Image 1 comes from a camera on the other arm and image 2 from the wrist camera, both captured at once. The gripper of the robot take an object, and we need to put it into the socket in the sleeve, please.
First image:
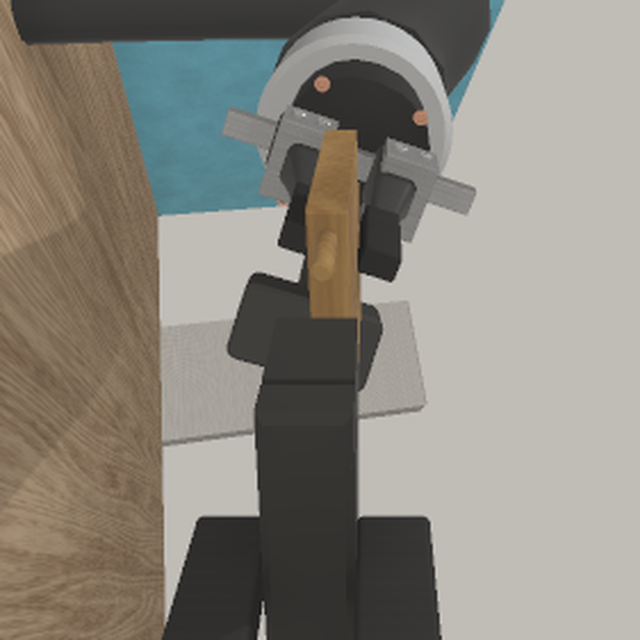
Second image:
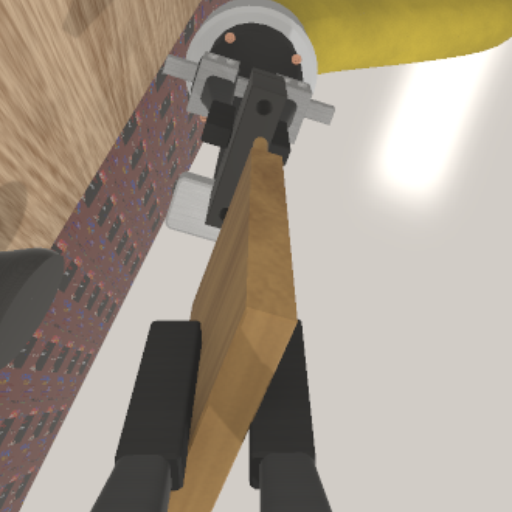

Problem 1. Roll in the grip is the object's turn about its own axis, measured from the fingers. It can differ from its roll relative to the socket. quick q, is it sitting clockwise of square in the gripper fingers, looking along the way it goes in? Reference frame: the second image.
yes

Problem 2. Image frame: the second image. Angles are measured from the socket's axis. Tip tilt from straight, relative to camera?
2° toward the camera.

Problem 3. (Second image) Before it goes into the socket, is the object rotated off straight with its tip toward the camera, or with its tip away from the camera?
It's rotated with its tip toward the camera.

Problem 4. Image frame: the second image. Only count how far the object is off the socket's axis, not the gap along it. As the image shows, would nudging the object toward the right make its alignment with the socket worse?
No

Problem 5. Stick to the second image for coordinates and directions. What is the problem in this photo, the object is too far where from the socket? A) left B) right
A

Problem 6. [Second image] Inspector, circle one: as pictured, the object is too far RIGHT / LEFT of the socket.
Left

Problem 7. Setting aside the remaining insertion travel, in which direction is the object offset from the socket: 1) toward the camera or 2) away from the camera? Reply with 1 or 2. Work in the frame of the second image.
2

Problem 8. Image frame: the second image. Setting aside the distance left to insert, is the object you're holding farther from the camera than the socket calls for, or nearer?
Farther
